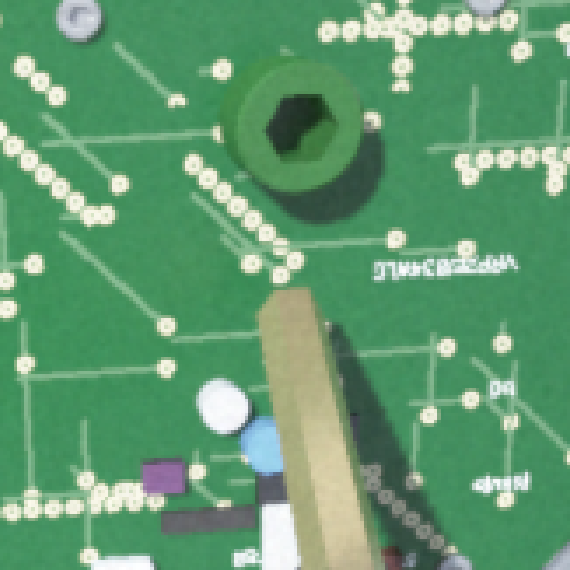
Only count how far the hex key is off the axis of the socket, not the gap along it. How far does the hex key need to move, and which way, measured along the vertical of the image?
17.4 mm toward the top
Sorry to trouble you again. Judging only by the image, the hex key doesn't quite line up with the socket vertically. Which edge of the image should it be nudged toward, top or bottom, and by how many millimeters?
Top, 17.4 mm
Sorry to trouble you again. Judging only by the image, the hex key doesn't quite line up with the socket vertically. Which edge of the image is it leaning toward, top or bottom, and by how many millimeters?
Bottom, 17.4 mm
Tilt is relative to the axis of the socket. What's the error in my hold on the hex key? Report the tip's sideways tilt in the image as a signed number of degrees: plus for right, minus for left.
6°
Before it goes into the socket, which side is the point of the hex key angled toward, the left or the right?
It's angled toward the right.
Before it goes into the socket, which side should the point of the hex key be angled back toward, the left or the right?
It should be angled back toward the left.
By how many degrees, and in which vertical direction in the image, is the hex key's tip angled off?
17° up
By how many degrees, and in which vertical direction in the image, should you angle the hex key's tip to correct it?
17° down
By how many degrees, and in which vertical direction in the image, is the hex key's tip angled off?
17° up
